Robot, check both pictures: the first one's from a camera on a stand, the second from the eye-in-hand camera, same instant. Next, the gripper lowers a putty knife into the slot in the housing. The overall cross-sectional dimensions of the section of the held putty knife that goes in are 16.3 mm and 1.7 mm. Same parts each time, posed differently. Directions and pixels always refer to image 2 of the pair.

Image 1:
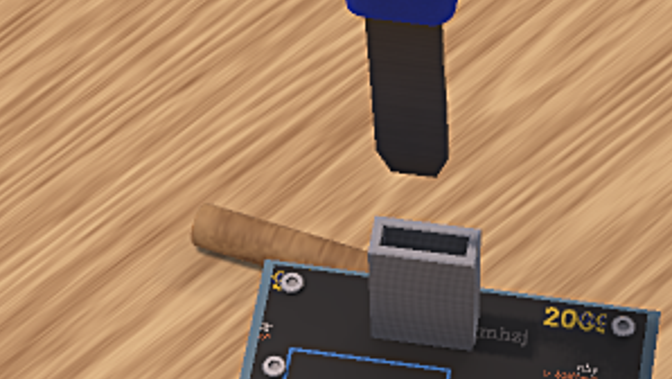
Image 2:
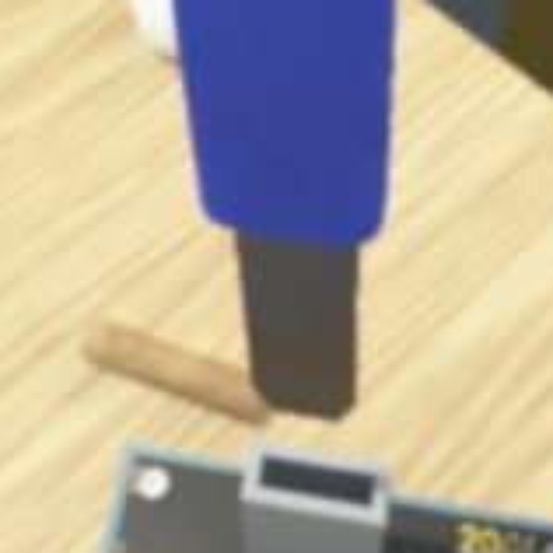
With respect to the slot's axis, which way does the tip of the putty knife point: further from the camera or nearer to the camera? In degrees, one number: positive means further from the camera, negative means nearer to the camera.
-2.6

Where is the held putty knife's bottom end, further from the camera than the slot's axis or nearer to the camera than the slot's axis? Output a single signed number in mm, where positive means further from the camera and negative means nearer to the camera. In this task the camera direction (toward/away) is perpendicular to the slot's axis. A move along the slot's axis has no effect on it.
0

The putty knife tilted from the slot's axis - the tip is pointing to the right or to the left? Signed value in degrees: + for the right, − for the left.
1.9

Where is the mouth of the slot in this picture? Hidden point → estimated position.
x=316, y=480

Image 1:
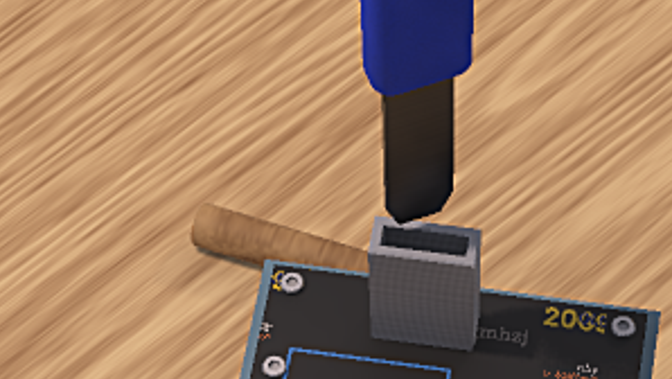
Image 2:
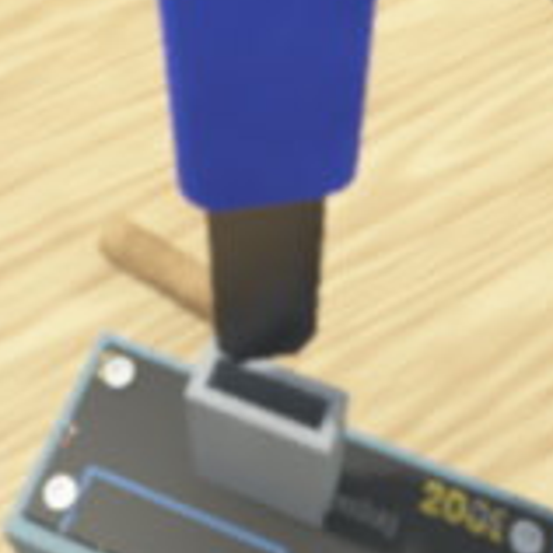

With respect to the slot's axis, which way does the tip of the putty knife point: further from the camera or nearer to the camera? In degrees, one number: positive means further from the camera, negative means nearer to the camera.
0.0

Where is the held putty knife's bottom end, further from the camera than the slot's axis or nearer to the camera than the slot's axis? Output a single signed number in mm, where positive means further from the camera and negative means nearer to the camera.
4

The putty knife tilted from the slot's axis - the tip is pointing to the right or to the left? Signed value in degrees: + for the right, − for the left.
0.0

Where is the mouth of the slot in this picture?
x=267, y=392

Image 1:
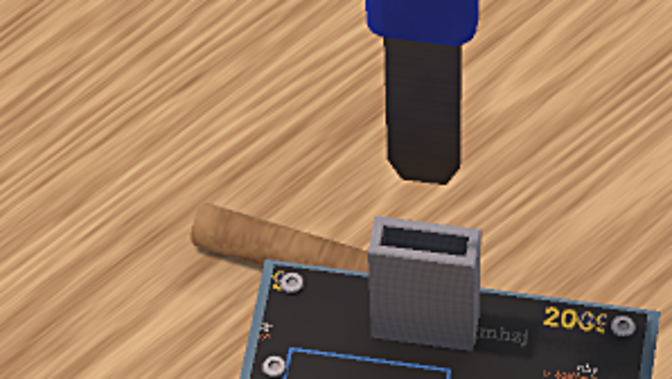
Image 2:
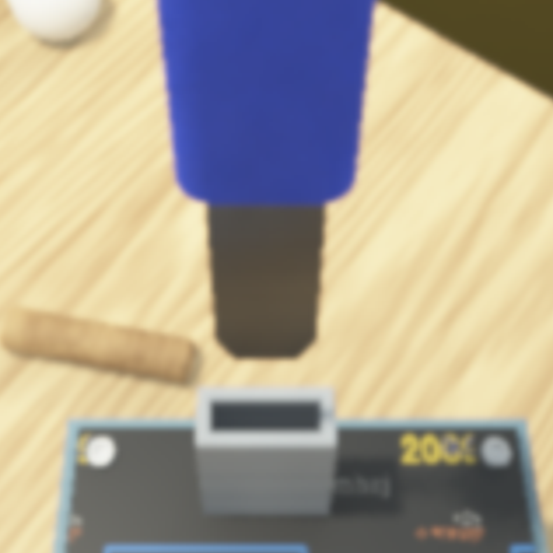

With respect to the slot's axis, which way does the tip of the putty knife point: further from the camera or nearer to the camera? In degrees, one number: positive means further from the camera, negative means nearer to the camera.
0.0

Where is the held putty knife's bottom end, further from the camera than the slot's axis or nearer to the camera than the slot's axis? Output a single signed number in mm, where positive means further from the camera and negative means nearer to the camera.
0

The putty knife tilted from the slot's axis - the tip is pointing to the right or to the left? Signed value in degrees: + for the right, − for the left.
0.0

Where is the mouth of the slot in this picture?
x=265, y=415

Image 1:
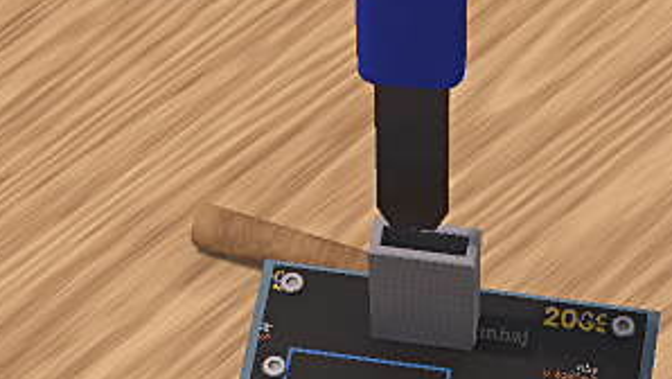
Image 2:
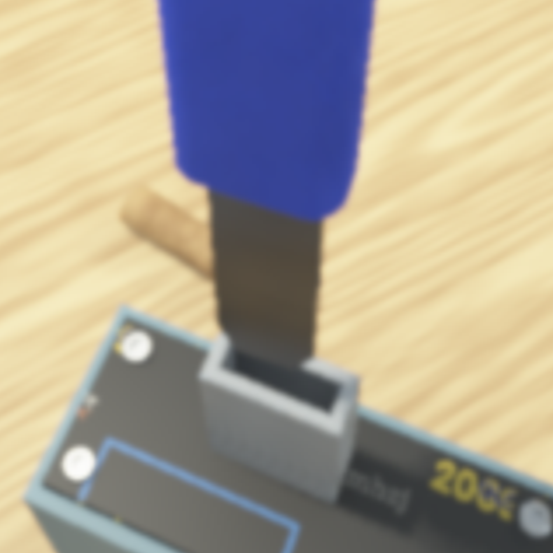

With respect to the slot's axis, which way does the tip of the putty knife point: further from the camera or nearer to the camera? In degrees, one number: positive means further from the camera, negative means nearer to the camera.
-2.2

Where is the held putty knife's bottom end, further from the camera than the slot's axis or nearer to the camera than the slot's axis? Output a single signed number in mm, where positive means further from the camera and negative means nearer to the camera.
1

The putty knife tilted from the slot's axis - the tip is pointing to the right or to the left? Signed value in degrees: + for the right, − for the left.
-0.8

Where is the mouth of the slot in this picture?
x=280, y=375
